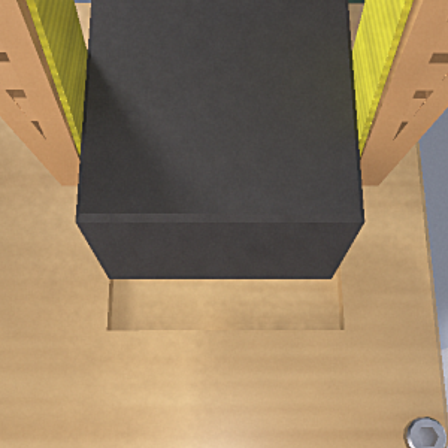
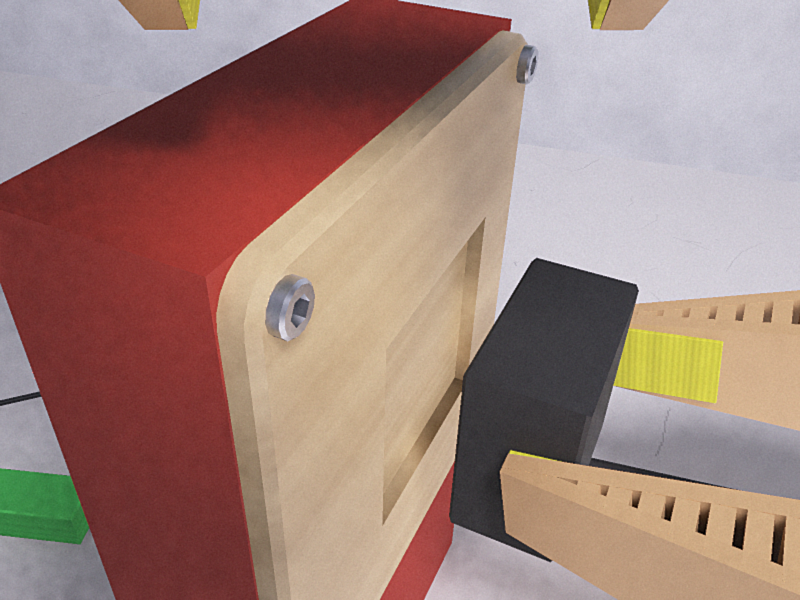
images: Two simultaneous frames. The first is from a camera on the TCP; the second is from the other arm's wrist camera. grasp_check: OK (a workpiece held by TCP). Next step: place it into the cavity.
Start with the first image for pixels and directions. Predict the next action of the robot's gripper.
It's lined up and straight, so guide it straight in.
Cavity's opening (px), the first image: [225, 221]
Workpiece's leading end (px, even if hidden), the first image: [220, 182]
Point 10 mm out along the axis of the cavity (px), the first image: [226, 193]
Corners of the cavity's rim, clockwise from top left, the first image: [117, 123], [332, 124], [344, 330], [106, 330]
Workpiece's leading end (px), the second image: [490, 386]
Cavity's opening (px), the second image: [434, 368]
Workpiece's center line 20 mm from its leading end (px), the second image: [597, 422]
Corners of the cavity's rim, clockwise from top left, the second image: [485, 216], [467, 381], [382, 526], [386, 349]
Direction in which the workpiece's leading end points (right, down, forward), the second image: [-0.90, -0.28, 0.33]
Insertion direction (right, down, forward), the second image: [-0.90, -0.28, 0.32]
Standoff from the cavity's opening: 11.6 mm
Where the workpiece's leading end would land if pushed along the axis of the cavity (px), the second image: [433, 367]
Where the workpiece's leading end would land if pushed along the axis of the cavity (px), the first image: [220, 216]

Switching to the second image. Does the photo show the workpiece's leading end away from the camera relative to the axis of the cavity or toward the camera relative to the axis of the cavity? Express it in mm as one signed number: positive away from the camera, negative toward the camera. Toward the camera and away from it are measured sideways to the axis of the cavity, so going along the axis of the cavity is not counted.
-1.5

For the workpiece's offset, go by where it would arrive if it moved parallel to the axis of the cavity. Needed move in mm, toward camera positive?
-1.5 mm
